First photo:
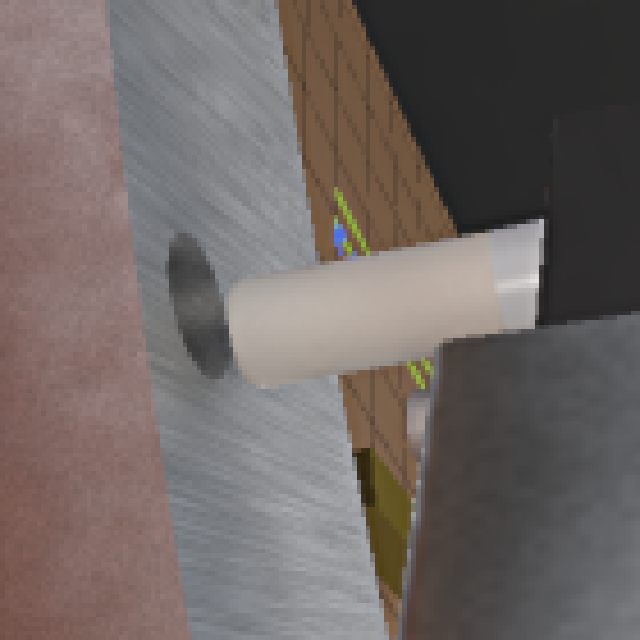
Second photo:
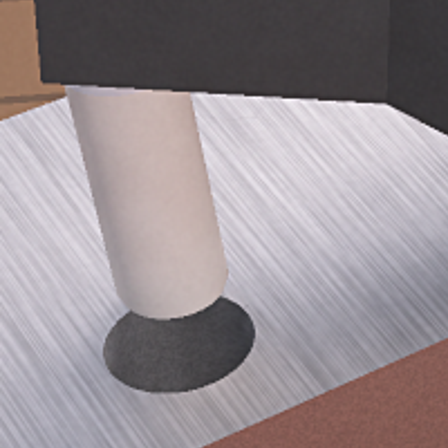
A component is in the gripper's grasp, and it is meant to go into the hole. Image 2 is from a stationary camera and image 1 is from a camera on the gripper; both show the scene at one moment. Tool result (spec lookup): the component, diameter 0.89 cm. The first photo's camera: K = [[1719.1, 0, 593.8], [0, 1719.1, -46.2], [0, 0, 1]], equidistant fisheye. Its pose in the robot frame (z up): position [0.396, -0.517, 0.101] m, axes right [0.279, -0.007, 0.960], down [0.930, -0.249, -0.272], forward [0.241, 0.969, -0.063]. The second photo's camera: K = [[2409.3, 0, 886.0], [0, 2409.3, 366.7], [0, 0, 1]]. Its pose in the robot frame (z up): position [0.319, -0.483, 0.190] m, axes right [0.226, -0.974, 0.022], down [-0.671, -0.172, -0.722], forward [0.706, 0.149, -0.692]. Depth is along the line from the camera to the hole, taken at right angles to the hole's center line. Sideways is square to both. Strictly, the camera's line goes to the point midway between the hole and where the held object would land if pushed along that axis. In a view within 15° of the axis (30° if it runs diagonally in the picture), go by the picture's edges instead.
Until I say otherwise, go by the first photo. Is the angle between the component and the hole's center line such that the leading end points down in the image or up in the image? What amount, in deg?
4° up
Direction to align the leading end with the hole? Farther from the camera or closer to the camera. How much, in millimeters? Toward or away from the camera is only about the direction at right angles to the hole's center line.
3 mm closer
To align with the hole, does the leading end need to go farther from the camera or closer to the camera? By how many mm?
3 mm closer
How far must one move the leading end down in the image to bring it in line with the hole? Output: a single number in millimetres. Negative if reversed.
-3
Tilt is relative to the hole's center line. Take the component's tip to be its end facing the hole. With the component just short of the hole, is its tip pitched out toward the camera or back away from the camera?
Out toward the camera
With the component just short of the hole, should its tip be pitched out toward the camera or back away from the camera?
Back away from the camera
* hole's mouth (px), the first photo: [199, 306]
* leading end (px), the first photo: [242, 334]
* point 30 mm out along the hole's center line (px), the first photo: [569, 211]
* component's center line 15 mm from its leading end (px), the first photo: [424, 301]
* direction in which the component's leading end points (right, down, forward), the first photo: [-0.98, 0.20, 0.00]
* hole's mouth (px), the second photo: [179, 341]
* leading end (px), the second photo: [174, 289]
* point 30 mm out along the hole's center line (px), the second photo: [103, 37]
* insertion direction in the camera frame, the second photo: [-0.02, 0.72, 0.69]
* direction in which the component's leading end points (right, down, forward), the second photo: [0.00, 0.78, 0.62]
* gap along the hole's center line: 2 mm
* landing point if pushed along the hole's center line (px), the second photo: [178, 304]
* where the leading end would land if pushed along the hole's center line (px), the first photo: [222, 339]
